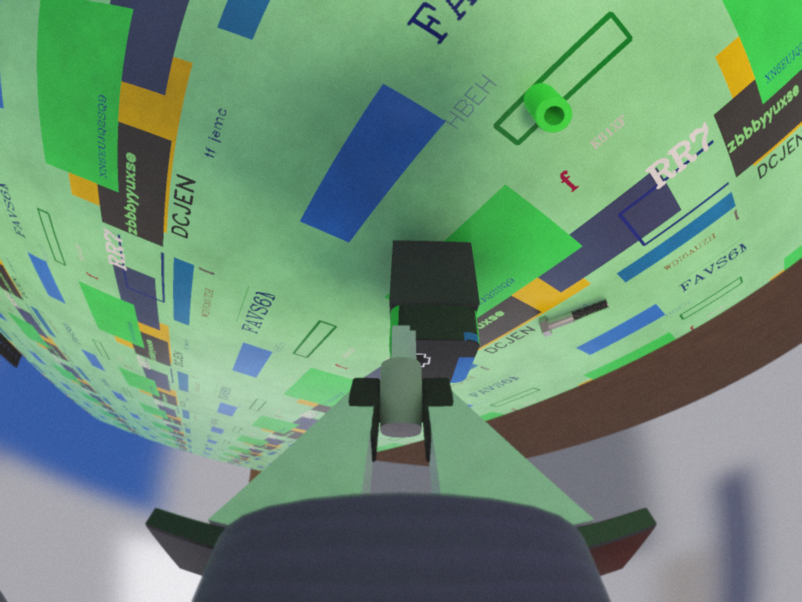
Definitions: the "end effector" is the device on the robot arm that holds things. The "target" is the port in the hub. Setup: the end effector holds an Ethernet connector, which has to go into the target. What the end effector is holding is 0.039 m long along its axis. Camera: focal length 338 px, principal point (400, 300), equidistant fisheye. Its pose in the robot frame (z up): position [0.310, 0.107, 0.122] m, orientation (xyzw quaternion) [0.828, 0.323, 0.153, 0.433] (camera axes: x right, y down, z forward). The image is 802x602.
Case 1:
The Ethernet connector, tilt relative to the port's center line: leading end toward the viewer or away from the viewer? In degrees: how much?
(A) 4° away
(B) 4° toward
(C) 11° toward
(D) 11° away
A
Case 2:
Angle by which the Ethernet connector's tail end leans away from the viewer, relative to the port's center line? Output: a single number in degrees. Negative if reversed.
-4
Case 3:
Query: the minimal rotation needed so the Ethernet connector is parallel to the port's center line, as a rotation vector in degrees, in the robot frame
[4, 1, 0]
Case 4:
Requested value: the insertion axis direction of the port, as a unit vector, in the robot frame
[0.00, 0.00, -1.00]
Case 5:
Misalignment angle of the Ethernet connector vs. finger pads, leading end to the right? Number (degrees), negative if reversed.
0
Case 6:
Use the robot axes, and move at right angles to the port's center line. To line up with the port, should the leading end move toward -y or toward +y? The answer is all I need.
-y
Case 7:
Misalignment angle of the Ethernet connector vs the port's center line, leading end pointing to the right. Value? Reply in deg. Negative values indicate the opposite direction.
-2
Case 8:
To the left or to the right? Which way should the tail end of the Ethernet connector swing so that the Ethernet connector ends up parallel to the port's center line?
Left
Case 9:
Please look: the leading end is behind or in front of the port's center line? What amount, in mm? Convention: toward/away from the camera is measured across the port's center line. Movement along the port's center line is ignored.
In front, 24.9 mm
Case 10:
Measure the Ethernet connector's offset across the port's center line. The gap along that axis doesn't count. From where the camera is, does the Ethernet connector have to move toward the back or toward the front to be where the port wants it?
back
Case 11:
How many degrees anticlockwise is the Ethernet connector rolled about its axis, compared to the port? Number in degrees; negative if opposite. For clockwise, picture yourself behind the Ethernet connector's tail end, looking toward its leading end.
0
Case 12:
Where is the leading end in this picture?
(400, 333)
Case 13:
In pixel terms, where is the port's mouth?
(415, 360)
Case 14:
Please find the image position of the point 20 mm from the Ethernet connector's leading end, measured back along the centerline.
(400, 380)
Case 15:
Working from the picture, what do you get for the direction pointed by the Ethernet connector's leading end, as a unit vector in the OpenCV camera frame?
[0.00, -0.78, 0.63]
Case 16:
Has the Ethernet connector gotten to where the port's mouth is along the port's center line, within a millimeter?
Yes
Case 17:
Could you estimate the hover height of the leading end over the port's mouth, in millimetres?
0.6 mm
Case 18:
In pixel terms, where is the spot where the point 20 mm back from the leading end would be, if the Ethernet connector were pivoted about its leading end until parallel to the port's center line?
(399, 382)
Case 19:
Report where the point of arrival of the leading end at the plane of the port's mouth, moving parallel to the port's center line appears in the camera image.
(401, 332)
